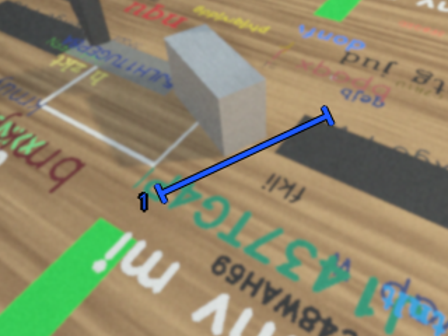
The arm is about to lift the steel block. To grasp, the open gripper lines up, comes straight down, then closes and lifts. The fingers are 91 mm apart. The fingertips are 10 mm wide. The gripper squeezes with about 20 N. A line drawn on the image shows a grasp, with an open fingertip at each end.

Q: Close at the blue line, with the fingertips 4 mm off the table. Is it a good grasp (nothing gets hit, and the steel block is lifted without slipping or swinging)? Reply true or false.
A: false
